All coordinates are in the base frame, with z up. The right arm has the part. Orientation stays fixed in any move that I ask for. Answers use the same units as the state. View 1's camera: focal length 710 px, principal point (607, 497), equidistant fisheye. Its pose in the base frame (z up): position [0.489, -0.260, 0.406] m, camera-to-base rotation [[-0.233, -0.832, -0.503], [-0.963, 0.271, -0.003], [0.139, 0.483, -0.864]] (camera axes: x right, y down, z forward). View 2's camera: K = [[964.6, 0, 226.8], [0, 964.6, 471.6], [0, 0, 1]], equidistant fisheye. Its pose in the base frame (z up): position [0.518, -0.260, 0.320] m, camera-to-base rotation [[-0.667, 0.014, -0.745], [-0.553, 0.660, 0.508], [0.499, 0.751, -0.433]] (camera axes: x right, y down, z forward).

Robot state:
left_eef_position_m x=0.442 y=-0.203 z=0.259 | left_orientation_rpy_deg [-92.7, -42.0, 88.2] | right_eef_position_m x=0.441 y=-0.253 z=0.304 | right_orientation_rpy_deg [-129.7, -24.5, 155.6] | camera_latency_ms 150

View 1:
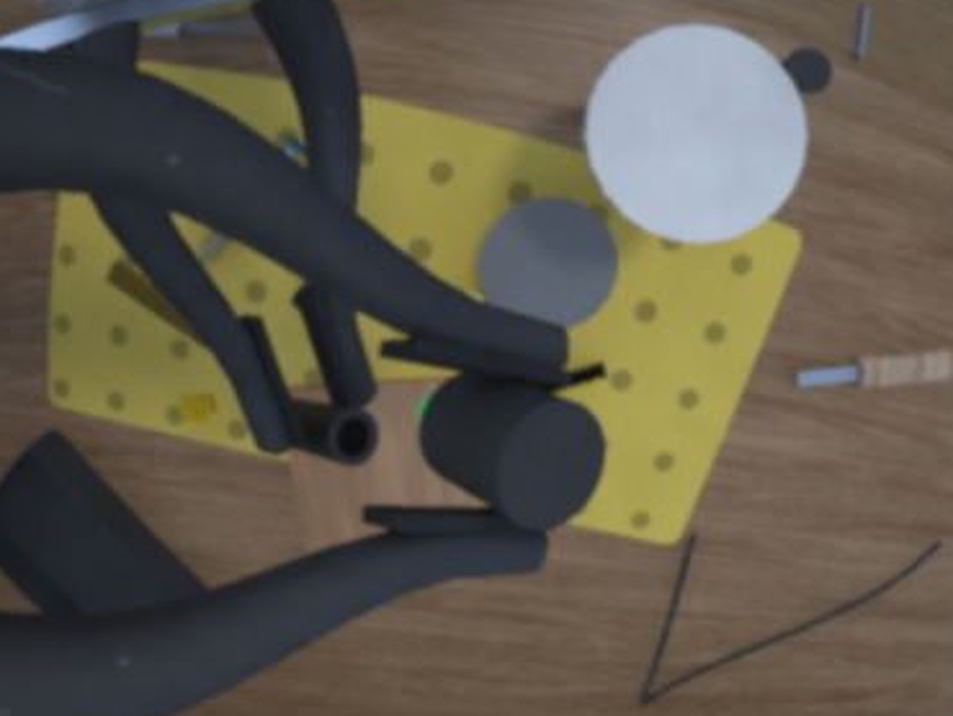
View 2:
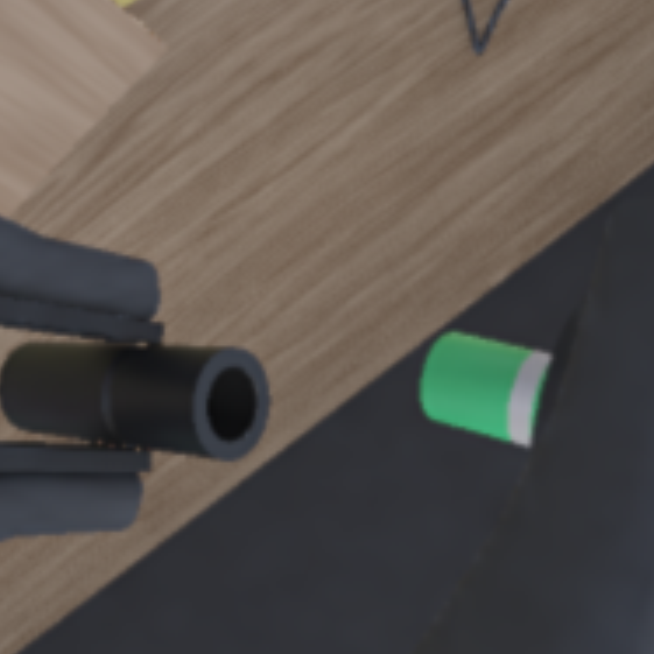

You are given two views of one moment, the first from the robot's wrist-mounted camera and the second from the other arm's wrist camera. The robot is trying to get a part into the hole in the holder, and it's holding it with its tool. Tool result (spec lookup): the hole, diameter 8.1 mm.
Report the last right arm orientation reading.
[-129.7, -24.5, 155.6]
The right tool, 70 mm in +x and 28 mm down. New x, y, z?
x=0.511 y=-0.253 z=0.276
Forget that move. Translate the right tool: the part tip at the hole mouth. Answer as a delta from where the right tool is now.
x=-0.007 y=0.022 z=-0.018
